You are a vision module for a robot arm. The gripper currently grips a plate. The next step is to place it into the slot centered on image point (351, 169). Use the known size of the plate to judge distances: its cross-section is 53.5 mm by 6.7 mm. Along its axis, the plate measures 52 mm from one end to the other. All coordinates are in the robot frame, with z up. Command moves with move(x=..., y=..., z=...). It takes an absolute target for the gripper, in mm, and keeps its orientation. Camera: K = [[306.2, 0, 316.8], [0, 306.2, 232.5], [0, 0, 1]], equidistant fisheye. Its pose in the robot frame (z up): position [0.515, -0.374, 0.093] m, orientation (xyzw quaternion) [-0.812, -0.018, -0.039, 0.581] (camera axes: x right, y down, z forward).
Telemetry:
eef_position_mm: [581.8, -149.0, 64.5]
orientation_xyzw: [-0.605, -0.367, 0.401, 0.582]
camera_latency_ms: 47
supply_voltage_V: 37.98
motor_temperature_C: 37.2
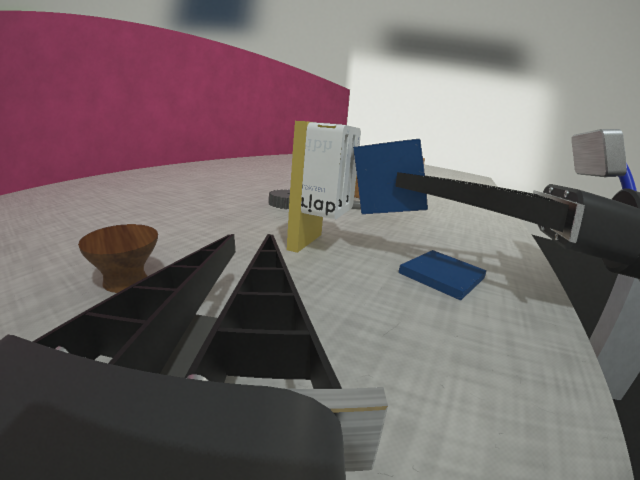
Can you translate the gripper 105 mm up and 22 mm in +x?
move(x=603.8, y=-149.0, z=169.5)
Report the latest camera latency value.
47 ms
